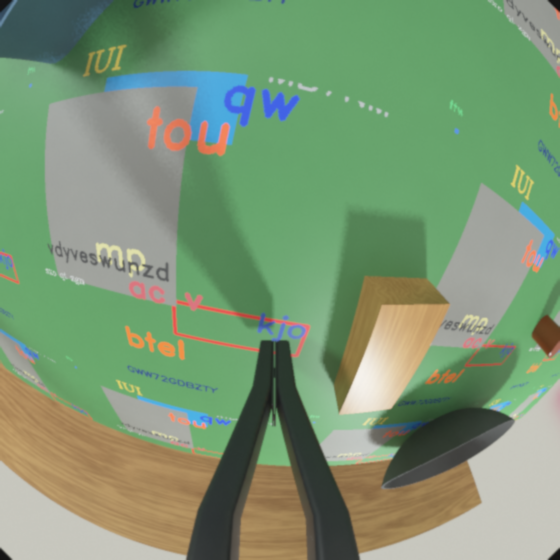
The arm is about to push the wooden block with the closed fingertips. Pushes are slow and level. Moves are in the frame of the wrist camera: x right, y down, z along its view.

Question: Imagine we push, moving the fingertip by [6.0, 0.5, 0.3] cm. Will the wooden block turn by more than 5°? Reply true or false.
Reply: false

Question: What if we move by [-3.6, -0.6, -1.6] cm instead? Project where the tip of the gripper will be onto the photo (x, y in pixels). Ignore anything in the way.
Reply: [197, 350]

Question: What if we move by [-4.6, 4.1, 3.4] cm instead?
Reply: [211, 391]

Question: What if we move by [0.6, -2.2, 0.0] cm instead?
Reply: [286, 313]
